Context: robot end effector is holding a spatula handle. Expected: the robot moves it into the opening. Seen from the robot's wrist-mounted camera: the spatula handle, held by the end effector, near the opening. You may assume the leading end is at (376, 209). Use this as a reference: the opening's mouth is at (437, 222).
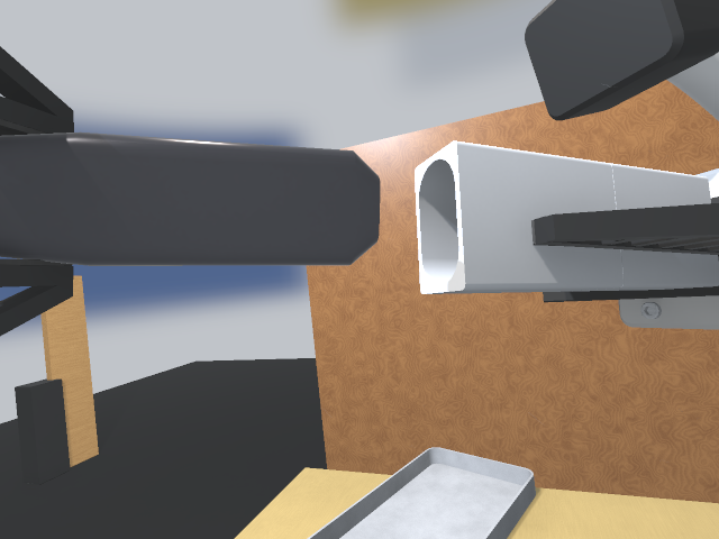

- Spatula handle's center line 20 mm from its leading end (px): (238, 205)
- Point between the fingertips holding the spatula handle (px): (62, 204)
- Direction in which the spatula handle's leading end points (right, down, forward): [0.97, -0.01, 0.24]
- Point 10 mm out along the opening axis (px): (386, 219)
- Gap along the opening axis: 14.4 mm
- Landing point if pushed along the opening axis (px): (456, 214)
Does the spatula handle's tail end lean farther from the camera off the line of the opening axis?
Yes
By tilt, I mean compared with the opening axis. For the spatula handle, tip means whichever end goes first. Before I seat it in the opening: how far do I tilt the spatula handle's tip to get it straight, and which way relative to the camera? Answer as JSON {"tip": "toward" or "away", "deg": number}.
{"tip": "away", "deg": 7}
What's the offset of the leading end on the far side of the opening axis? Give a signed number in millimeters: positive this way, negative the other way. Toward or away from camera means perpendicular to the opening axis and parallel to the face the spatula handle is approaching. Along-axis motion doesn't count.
-5.7
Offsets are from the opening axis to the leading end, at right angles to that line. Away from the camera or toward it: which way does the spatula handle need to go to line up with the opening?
away
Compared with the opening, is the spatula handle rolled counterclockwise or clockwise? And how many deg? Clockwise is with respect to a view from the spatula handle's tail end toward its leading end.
13 degrees clockwise
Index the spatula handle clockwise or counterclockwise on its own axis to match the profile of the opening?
Counterclockwise
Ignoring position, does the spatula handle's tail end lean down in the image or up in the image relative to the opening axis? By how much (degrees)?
2 degrees down
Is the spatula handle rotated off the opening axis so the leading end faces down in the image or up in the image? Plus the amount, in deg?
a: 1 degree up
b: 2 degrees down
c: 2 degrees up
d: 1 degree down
c
